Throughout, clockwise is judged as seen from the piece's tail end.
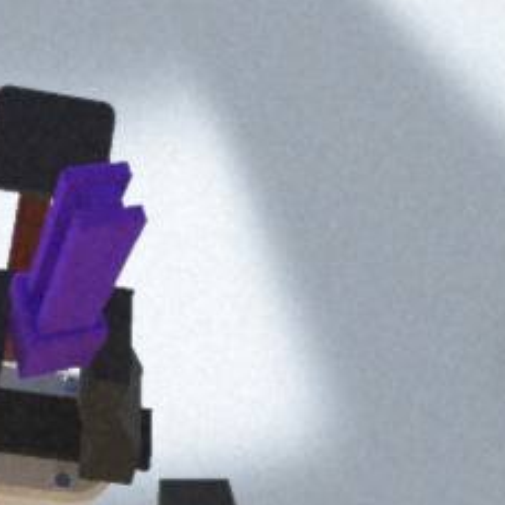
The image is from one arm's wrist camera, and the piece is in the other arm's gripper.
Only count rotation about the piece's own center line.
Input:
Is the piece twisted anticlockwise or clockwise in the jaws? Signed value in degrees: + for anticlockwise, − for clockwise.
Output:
-19
